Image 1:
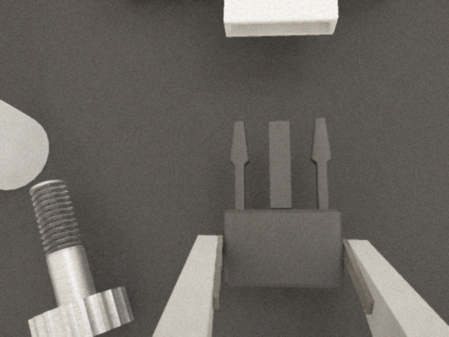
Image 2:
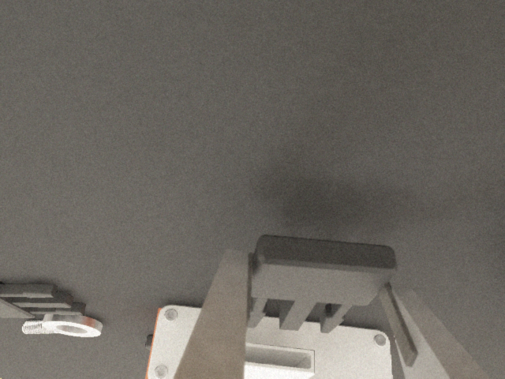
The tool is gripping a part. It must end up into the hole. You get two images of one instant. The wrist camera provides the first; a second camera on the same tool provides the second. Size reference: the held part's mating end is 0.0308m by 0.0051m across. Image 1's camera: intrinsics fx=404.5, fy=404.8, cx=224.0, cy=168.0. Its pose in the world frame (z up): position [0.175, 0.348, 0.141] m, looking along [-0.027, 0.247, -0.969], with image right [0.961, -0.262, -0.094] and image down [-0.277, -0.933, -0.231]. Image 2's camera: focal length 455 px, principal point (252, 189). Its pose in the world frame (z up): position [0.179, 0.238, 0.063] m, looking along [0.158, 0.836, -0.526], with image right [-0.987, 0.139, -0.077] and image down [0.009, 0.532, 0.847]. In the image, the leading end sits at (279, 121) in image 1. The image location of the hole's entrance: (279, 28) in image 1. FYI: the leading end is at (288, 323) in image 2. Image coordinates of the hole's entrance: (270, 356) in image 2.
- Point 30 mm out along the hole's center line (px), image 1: (279, 118)
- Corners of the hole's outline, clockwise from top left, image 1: (229, 24), (332, 21), (329, 32), (230, 34)
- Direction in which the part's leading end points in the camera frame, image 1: [0.00, -0.99, 0.15]
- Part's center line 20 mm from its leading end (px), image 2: (301, 299)
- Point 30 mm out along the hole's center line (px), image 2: (288, 338)
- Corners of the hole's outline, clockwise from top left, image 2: (230, 343), (311, 353), (311, 369), (228, 360)
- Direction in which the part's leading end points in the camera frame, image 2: [-0.14, 0.58, 0.80]
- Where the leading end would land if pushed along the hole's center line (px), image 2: (271, 343)
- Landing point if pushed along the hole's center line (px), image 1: (279, 37)

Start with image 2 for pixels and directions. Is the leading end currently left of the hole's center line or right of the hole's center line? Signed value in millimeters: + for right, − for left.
0.4

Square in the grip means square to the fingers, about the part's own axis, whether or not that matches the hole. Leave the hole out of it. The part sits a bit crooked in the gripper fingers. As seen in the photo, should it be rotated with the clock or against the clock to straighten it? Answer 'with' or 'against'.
with

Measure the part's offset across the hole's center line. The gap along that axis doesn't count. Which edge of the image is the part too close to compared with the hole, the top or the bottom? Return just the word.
top

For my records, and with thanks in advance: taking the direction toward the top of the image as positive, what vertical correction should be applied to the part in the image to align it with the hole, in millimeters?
-5.0 mm

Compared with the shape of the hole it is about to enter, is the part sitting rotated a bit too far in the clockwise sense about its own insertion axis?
No

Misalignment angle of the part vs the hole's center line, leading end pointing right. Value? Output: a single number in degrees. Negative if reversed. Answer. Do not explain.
1

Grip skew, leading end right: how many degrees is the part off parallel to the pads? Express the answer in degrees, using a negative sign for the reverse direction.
2

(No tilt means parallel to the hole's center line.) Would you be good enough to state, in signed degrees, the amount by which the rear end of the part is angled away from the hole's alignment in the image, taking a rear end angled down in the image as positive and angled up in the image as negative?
-5°

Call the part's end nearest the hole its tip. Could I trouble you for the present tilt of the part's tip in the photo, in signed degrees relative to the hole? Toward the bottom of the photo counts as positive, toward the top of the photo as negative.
+5°

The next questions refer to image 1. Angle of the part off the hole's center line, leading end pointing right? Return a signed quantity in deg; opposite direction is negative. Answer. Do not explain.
-1
